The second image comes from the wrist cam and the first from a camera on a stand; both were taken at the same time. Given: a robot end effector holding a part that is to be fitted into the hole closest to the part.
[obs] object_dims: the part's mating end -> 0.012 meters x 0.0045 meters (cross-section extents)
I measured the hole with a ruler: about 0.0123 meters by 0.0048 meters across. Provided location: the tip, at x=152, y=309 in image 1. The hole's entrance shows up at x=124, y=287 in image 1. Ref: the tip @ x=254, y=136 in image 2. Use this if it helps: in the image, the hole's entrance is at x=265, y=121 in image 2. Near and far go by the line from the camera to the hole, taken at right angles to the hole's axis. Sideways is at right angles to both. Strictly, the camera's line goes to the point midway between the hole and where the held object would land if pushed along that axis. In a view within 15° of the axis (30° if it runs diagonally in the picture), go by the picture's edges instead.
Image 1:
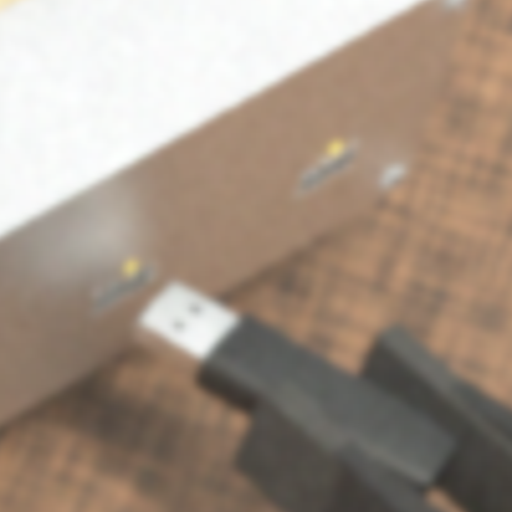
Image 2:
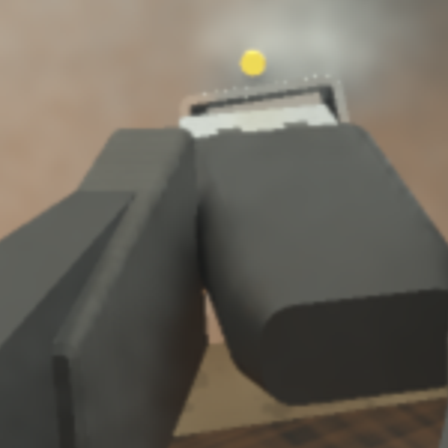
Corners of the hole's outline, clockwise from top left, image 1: x=98, y=294, x=155, y=261, x=149, y=280, x=93, y=313
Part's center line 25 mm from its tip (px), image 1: x=292, y=390
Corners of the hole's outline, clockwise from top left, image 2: x=188, y=104, x=332, y=83, x=343, y=137, x=199, y=158
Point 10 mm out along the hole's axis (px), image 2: x=250, y=159
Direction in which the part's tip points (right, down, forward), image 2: [-0.28, -0.28, 0.92]
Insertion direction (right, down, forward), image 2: [-0.02, -0.33, 0.94]
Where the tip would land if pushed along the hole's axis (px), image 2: x=264, y=113
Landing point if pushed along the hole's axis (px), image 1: x=125, y=284
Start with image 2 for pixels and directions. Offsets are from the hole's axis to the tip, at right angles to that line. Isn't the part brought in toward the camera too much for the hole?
Yes
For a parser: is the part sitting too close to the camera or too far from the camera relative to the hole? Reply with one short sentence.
It is too close to the camera.
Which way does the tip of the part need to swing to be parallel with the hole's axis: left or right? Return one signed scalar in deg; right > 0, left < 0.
13
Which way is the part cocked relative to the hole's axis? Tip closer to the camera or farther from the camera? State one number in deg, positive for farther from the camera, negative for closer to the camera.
9
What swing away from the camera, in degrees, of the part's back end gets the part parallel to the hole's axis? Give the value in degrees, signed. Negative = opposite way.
9
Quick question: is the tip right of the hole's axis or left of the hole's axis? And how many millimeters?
0.4 mm left
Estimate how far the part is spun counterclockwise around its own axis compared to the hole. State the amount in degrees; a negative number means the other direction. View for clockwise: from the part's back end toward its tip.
-8
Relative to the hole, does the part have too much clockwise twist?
Yes.
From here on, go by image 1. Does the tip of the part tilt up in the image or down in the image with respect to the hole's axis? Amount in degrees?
13° down
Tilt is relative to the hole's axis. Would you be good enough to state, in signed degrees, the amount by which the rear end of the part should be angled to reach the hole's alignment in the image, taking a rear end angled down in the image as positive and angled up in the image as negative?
+13°
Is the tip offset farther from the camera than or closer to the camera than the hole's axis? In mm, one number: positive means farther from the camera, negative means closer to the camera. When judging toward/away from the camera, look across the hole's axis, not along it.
-0.6
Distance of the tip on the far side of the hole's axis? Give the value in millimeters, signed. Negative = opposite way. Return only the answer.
-0.6
